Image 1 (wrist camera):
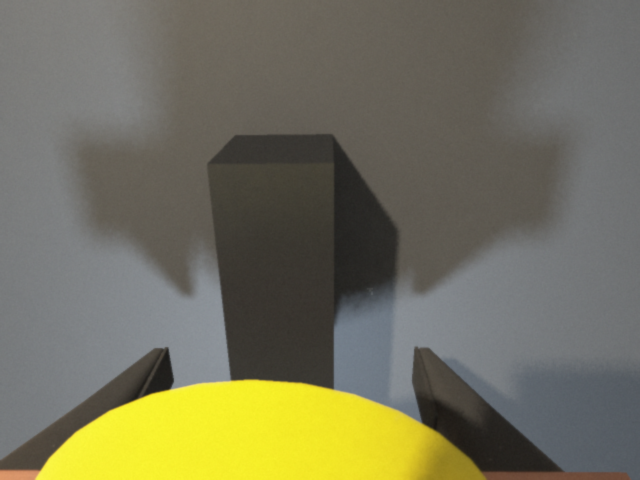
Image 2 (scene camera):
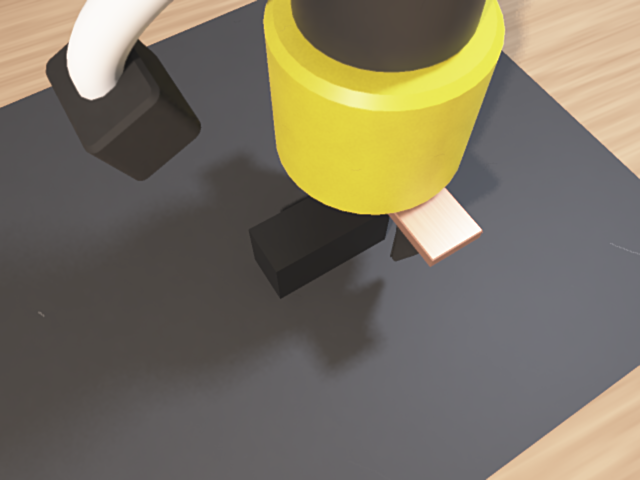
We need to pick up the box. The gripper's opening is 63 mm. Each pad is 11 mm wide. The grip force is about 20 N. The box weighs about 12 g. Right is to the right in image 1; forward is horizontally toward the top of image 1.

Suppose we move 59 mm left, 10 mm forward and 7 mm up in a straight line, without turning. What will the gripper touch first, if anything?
The box
